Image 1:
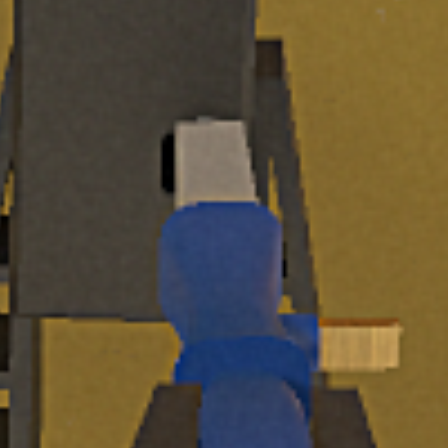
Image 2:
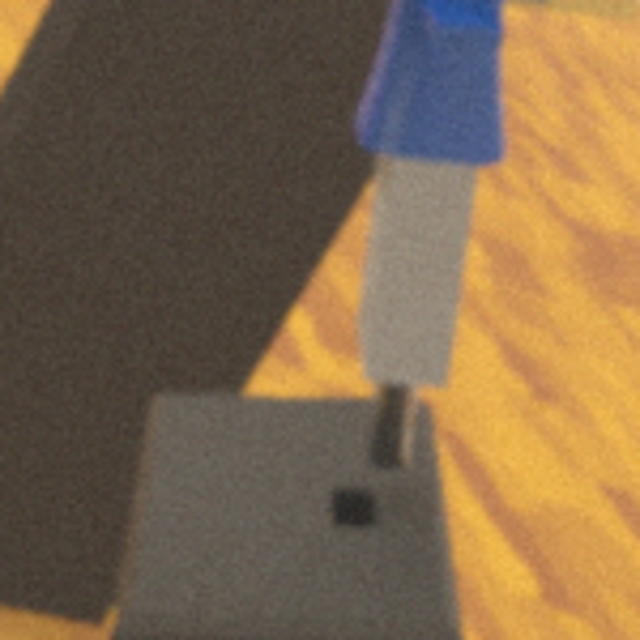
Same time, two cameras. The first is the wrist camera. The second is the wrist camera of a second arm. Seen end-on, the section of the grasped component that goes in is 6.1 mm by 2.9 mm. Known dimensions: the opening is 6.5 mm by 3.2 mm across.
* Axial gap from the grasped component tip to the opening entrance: 2.8 mm
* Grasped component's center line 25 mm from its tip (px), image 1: (220, 266)
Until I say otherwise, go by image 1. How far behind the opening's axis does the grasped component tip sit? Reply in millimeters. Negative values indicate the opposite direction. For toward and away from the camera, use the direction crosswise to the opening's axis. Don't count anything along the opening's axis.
-3.7
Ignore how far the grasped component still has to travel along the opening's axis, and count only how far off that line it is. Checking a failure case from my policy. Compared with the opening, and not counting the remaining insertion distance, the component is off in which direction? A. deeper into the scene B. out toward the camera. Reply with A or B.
B
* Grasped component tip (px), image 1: (203, 144)
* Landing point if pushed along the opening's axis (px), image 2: (385, 486)
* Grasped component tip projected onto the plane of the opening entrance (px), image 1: (204, 132)
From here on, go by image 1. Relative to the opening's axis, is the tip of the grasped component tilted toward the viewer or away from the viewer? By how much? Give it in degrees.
Away, 1°
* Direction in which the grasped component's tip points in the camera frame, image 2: [-0.11, 0.95, 0.29]
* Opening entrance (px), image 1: (177, 164)
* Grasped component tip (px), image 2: (386, 453)
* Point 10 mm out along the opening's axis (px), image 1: (172, 211)
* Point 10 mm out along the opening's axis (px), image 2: (356, 383)
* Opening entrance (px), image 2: (353, 506)
